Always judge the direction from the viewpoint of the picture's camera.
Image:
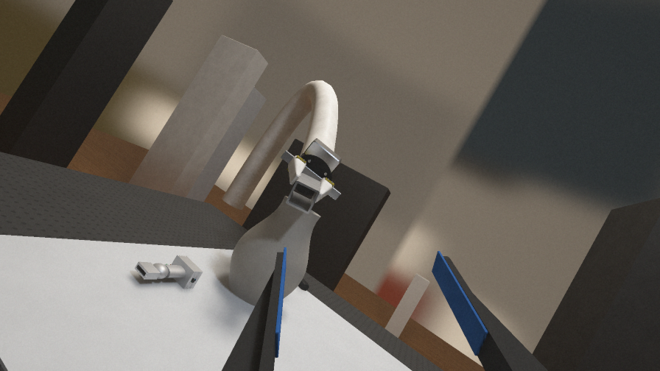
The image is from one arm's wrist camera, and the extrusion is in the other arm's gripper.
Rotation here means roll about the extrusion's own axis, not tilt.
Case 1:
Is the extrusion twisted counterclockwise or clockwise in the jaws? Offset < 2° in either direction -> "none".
Counterclockwise
